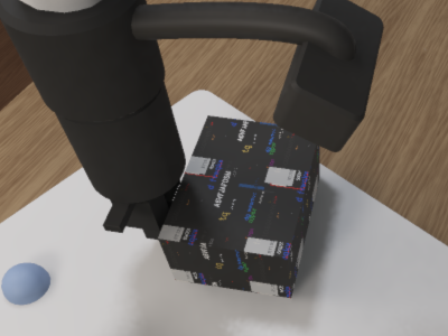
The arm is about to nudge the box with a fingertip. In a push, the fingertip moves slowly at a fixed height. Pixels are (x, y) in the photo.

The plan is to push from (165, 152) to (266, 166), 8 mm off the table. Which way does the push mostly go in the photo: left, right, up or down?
right

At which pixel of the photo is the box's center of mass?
(248, 204)

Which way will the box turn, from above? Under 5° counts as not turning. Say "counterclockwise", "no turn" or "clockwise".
clockwise
